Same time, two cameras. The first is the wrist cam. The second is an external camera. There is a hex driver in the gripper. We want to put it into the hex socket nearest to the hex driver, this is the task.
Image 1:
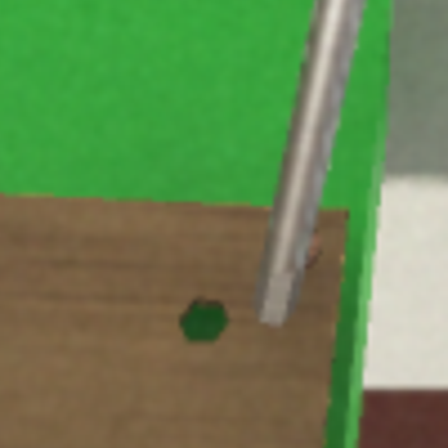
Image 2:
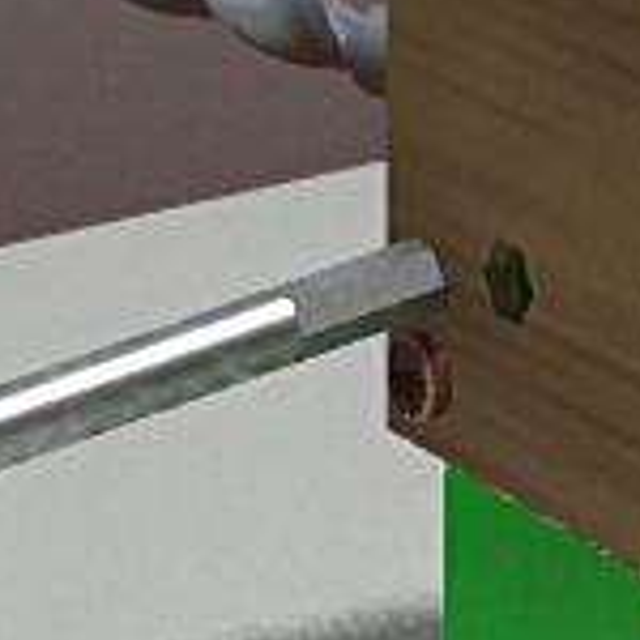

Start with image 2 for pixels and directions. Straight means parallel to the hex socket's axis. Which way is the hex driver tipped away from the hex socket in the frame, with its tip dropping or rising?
rising

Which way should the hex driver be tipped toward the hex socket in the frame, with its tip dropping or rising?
dropping

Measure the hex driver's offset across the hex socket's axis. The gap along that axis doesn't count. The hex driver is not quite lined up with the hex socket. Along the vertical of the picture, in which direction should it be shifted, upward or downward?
Downward

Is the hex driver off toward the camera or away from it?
away

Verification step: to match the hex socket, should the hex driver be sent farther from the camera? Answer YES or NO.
NO

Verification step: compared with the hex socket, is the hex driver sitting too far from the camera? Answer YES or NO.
YES

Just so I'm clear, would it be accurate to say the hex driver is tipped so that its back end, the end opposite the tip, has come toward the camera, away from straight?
No

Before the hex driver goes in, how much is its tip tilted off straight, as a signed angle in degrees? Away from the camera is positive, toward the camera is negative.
-12°

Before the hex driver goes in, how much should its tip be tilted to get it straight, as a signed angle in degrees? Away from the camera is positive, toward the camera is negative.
+12°
